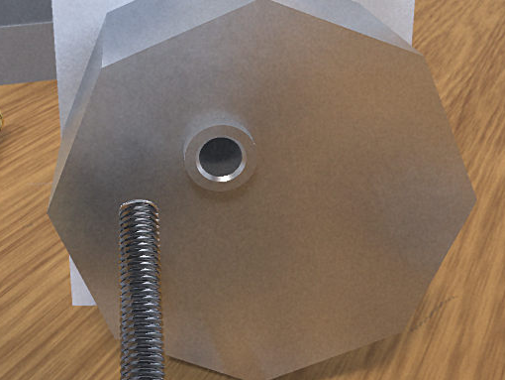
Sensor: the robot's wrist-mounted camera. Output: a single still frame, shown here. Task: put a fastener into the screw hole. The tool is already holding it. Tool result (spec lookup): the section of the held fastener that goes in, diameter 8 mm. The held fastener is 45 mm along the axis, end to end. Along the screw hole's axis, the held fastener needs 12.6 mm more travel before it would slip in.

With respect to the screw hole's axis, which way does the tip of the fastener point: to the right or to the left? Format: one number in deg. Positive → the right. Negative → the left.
4

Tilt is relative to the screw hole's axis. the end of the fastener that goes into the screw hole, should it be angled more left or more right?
left

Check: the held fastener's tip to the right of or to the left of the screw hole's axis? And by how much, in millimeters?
Left, 18.2 mm

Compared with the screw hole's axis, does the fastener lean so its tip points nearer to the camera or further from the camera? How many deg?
Nearer, 30°

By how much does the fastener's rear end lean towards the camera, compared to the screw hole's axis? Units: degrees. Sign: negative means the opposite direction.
-30

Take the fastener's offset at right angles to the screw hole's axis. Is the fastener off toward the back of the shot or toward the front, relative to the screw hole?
Toward the back

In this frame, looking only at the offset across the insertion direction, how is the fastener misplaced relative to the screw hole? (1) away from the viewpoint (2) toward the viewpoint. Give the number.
1
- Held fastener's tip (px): [138, 209]
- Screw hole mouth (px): [220, 158]
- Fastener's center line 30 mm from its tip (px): [142, 360]
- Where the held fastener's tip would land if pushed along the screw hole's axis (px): [137, 180]
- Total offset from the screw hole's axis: 18.4 mm
